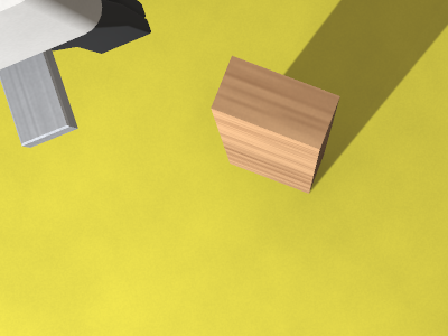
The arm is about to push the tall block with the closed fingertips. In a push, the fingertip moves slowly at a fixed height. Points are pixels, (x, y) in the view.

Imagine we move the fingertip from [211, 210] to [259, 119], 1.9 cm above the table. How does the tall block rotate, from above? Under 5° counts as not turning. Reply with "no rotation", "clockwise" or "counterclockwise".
clockwise
